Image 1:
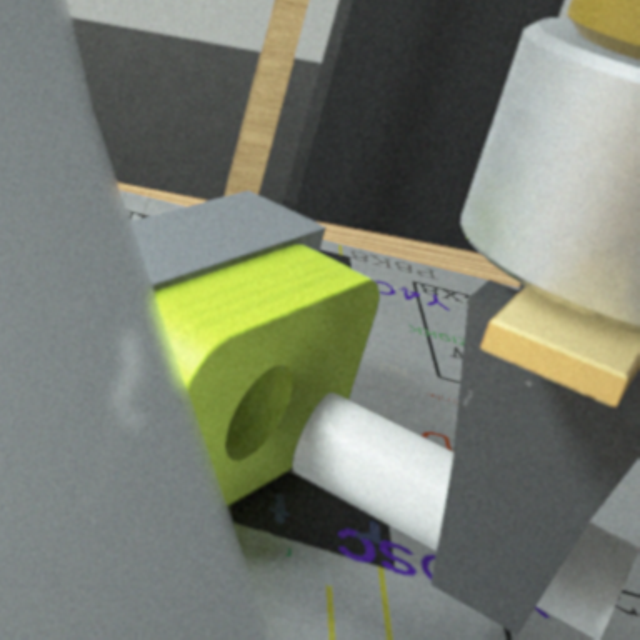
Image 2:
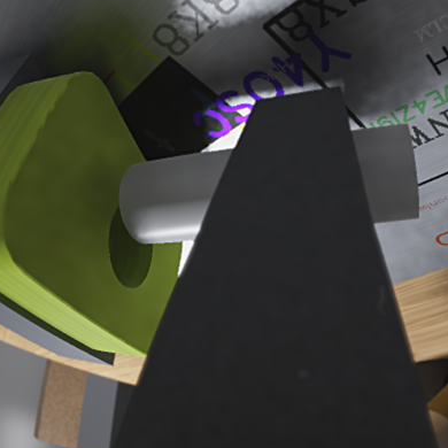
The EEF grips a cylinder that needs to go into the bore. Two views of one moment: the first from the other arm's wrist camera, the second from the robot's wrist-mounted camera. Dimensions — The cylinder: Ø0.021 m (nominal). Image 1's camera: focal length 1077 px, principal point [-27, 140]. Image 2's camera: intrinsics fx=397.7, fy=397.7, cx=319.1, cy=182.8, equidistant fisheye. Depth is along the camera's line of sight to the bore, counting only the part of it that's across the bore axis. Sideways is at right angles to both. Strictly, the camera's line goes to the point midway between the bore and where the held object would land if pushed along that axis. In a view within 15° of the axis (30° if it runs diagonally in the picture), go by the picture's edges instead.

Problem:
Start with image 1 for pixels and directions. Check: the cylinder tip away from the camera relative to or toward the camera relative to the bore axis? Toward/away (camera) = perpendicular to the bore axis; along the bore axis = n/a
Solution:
Away
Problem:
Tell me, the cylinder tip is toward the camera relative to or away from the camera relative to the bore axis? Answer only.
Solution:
Away
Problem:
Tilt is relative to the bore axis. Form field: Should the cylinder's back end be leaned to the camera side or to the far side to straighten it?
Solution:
The back end should be leaned 6° to the camera side.
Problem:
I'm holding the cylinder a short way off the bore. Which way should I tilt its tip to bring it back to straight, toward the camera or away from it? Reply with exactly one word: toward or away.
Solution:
away
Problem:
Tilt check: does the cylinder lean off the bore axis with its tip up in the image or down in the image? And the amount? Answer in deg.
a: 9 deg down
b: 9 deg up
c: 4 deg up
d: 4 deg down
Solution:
d
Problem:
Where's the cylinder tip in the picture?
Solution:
[315, 432]
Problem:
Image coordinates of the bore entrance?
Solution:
[259, 413]
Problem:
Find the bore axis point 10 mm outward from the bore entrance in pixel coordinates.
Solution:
[295, 435]
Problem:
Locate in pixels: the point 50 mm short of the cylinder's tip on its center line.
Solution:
[532, 547]
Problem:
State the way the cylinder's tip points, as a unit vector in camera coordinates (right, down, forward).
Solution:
[-0.74, -0.33, 0.58]
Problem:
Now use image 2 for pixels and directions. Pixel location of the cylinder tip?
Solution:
[143, 203]
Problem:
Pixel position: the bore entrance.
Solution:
[132, 243]
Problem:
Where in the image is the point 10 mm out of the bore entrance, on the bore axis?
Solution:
[163, 244]
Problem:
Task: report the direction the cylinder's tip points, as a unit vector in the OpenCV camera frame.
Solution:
[-0.98, 0.12, 0.16]
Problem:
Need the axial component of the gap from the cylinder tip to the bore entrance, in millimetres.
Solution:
8.5 mm
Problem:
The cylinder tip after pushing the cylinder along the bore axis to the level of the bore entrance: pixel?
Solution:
[116, 203]
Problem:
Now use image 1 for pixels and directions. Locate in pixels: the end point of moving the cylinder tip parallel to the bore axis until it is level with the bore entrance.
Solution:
[285, 414]
